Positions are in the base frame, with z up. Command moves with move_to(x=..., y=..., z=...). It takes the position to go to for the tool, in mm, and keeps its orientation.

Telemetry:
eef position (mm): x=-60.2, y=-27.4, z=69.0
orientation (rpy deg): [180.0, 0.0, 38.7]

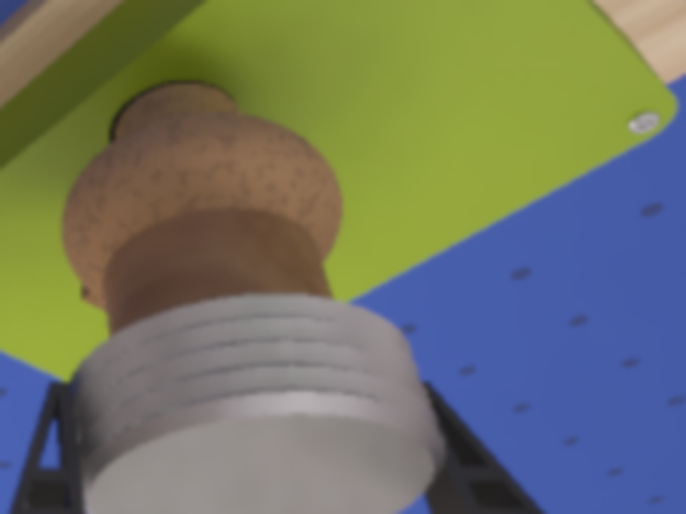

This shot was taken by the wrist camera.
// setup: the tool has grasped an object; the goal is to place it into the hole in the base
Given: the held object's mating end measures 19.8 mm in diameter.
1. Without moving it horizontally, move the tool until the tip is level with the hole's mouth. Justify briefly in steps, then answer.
Now at x=-60.2, y=-27.4, z=69.0
Move by x=0.0, y=0.0, z=-1.6
x: -60.2 + 0.0 = -60.2
y: -27.4 + 0.0 = -27.4
z: 69.0 - 1.6 = 67.4
So: move_to(x=-60.2, y=-27.4, z=67.4)
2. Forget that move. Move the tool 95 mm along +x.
move_to(x=34.8, y=-27.4, z=69.0)
